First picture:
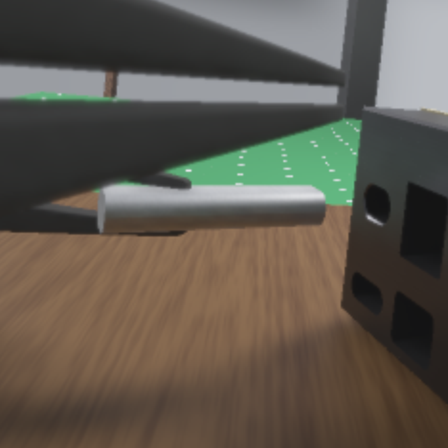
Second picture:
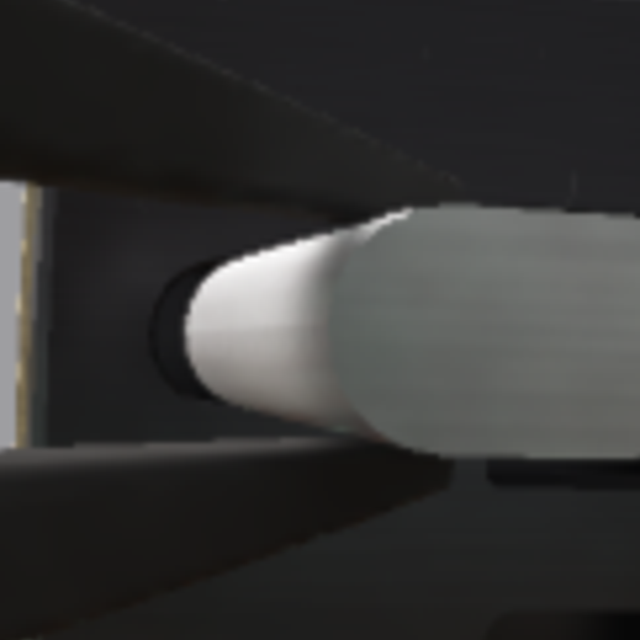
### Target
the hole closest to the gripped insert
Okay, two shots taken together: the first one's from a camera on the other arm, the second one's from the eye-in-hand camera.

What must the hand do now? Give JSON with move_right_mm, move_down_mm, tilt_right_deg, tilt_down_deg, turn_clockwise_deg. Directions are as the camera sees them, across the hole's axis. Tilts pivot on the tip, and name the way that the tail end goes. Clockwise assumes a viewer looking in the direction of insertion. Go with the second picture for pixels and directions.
{"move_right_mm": -0.1, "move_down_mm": 0.0, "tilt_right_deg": 0, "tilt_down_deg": 0, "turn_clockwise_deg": 0}
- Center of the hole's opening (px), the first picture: [376, 204]
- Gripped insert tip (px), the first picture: [314, 205]
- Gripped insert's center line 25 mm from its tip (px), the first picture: [262, 206]
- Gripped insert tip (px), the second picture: [313, 335]
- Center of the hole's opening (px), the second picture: [269, 336]
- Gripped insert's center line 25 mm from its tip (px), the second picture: [355, 335]
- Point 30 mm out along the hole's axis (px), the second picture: [308, 335]
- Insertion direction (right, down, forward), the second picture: [-0.38, 0.01, 0.93]
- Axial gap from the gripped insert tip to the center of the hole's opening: 32.9 mm
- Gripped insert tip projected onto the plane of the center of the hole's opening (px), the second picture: [270, 336]
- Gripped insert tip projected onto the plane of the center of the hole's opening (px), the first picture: [376, 204]
